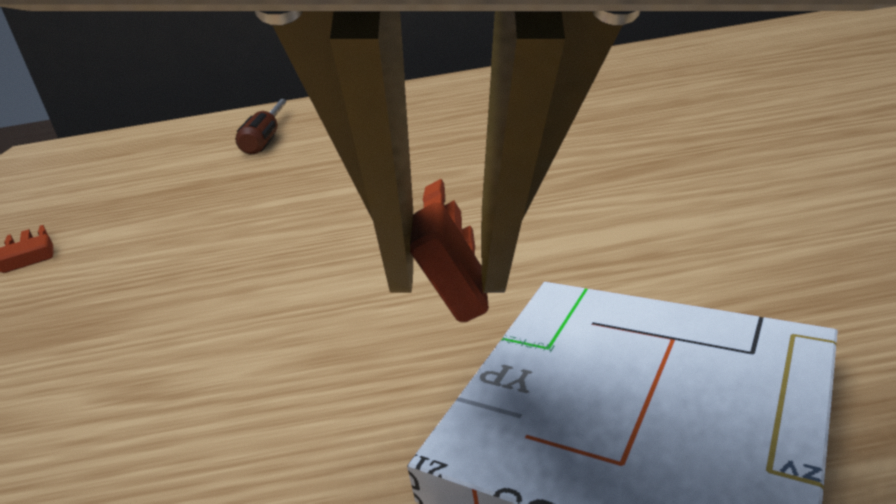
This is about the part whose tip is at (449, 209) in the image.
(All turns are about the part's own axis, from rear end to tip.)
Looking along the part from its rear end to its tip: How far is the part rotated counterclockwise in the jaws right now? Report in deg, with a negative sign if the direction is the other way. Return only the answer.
30
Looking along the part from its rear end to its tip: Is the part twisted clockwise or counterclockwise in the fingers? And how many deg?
30° counterclockwise
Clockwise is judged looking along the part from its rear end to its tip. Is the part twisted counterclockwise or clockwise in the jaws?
counterclockwise
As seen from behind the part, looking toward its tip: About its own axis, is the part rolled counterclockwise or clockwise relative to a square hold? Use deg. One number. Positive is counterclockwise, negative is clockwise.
30
